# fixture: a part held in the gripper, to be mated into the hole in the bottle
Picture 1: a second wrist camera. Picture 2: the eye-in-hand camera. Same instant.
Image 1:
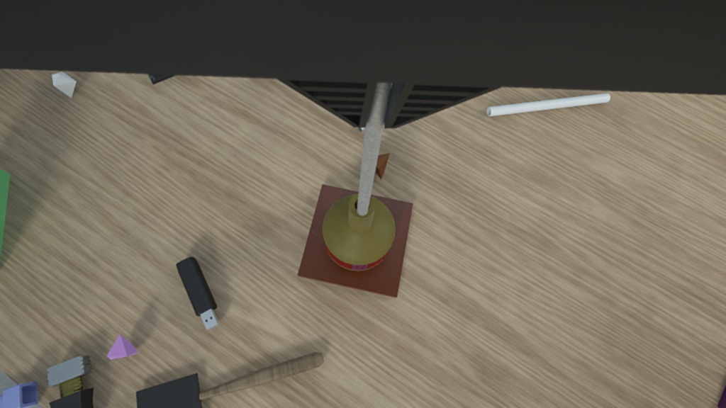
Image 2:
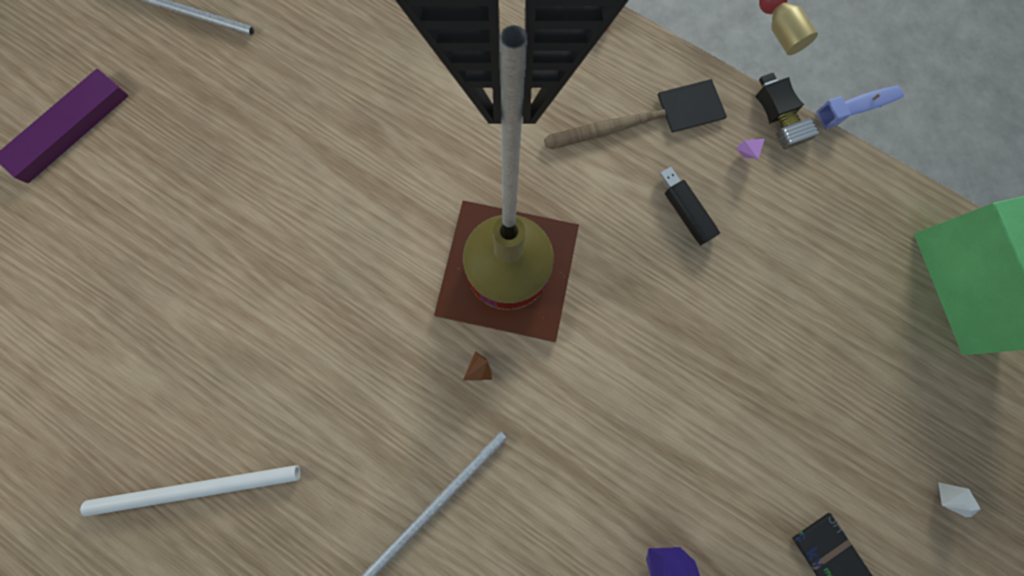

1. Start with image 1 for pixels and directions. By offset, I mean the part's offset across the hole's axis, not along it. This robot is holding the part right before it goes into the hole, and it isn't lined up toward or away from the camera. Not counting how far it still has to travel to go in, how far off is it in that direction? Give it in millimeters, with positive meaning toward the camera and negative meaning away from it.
+4.2 mm
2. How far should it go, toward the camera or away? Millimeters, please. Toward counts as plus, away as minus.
-4.2 mm
